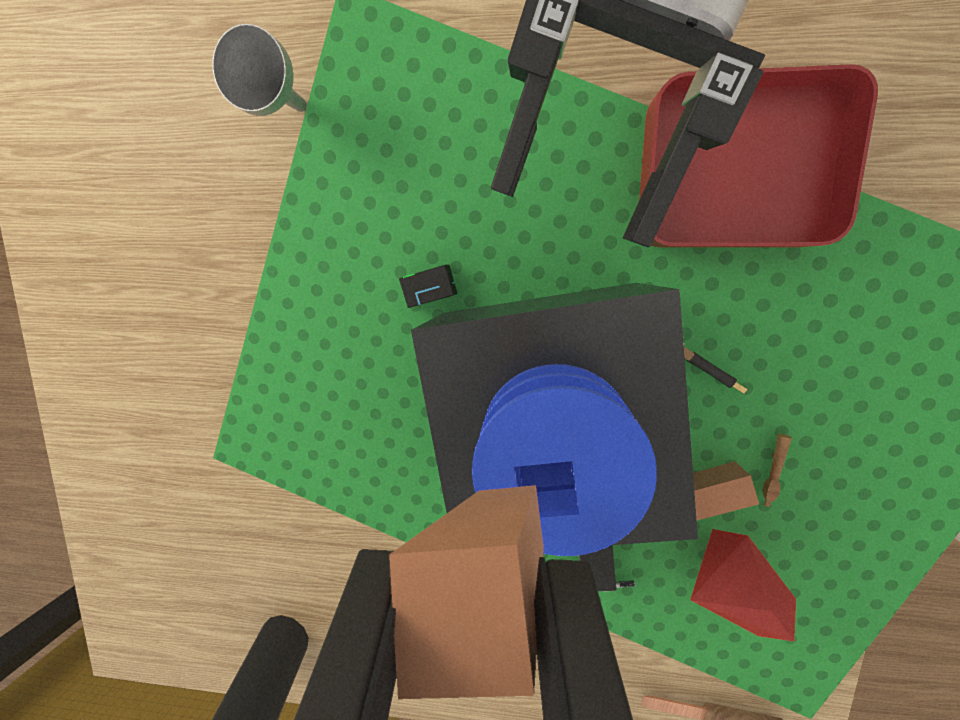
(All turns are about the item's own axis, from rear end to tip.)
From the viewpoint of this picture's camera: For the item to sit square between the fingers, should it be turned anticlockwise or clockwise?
Clockwise
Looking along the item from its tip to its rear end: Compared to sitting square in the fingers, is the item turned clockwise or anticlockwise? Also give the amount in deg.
9° clockwise
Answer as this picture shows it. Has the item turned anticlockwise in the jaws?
Yes
